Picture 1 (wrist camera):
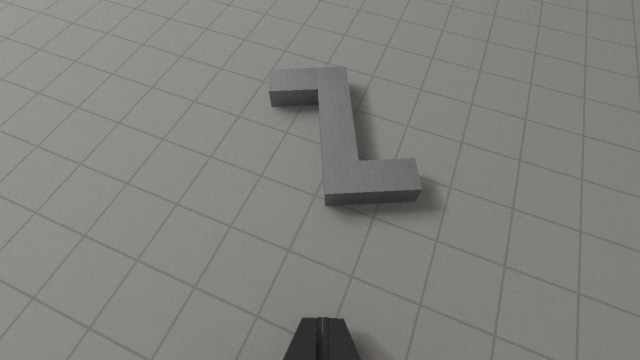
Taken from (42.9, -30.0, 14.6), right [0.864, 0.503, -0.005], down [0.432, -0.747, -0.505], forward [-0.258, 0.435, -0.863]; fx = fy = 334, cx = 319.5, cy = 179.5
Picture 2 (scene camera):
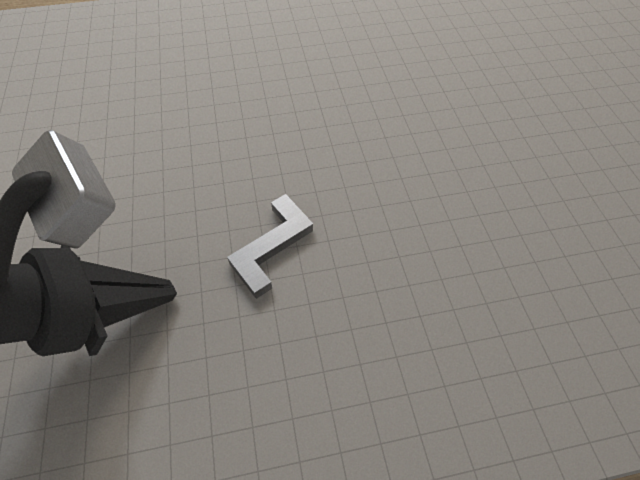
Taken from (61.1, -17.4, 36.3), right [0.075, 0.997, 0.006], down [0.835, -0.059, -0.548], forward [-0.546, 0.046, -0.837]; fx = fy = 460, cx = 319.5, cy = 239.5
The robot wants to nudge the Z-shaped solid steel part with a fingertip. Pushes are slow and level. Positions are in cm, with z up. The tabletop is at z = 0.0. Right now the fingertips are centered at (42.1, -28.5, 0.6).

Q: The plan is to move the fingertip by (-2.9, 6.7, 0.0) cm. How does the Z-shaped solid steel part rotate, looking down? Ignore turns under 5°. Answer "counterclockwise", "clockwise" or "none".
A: none

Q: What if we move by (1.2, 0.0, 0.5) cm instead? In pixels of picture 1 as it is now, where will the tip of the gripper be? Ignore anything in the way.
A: (350, 341)
